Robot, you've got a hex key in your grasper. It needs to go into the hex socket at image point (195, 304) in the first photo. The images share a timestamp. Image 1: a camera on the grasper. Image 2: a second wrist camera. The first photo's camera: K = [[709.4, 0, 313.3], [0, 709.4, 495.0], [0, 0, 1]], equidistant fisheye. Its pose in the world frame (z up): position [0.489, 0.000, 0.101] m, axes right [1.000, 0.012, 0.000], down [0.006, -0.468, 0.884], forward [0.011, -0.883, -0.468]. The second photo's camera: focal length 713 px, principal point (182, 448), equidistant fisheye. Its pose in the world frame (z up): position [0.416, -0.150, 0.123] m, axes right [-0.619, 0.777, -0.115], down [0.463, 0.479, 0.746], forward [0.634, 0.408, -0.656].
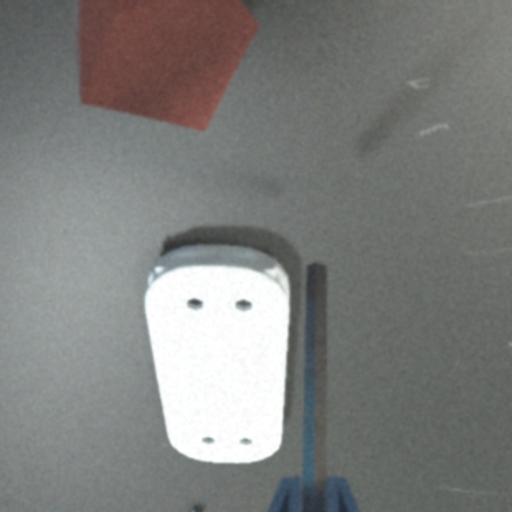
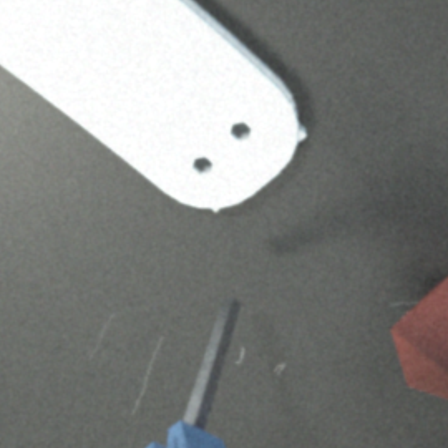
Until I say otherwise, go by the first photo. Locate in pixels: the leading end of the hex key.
(316, 268)

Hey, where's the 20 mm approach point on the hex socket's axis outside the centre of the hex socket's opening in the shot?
(185, 372)

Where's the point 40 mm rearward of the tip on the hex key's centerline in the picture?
(314, 457)

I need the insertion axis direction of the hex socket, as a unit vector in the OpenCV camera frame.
[0.00, -0.88, 0.47]

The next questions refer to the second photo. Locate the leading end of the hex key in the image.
(231, 304)

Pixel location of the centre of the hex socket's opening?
(240, 131)

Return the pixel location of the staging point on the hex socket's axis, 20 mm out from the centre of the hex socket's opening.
(235, 175)

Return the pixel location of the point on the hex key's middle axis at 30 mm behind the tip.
(205, 390)

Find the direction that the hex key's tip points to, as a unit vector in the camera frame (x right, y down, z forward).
[0.21, -0.67, 0.71]

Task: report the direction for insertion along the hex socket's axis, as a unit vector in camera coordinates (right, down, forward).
[0.12, -0.75, 0.66]

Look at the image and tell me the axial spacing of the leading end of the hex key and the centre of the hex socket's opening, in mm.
11.4 mm

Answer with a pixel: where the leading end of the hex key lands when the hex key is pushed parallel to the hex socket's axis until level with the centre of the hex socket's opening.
(234, 274)

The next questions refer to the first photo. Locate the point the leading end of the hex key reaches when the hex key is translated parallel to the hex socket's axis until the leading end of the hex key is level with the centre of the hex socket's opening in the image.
(316, 230)

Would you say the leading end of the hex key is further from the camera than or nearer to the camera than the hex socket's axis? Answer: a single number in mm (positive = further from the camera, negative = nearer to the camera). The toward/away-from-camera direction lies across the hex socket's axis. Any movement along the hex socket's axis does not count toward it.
-25.1

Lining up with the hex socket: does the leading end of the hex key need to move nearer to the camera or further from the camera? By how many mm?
further, 25.1 mm

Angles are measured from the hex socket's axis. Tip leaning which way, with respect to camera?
Toward the camera.

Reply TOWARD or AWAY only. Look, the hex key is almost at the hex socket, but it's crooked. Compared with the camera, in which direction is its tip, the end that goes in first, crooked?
TOWARD

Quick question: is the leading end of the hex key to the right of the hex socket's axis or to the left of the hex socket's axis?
right
